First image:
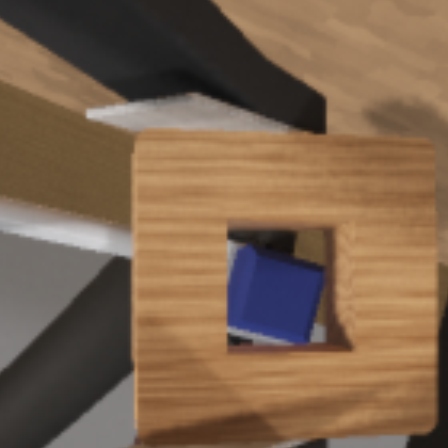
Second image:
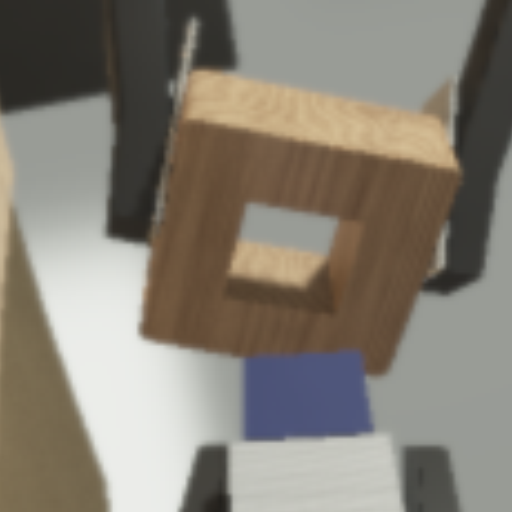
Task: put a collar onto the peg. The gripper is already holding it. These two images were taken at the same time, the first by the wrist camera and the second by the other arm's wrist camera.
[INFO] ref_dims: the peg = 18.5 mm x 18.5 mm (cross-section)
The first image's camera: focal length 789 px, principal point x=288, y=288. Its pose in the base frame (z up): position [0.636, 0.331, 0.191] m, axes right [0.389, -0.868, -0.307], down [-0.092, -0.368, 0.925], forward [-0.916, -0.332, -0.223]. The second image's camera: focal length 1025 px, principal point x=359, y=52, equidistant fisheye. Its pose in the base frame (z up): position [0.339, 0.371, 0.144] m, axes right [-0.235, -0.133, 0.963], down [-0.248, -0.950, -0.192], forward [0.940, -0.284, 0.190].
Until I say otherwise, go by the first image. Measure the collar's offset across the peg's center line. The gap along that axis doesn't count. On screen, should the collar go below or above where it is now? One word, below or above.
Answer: below
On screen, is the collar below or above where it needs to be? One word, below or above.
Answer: above
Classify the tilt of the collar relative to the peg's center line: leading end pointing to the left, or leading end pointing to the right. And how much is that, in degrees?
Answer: 0 degrees
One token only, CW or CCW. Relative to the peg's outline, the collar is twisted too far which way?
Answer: CCW
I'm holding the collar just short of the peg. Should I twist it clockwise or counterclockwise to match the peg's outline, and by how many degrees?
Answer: Clockwise, 15 degrees.
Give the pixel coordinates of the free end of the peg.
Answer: x=281, y=296
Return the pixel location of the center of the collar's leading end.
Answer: x=268, y=286
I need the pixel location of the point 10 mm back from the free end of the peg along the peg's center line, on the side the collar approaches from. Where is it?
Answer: x=291, y=296
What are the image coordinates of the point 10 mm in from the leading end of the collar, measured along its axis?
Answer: x=280, y=286
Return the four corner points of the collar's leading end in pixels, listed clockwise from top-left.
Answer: x=132, y=149, x=394, y=157, x=396, y=414, x=134, y=426
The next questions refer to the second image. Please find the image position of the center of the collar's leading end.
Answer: x=293, y=261
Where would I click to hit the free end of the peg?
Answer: x=302, y=388
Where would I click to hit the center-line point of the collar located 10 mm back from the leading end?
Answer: x=290, y=230
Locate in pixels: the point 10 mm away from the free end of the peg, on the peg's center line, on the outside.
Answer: x=299, y=349
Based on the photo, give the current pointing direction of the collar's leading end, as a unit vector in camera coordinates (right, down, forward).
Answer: [0.10, 0.40, -0.91]
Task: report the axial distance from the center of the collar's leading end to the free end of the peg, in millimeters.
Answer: 25.2 mm
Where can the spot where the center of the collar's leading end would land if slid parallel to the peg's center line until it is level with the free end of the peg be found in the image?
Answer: x=301, y=352
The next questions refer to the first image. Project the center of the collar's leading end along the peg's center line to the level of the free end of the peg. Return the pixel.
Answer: x=246, y=286
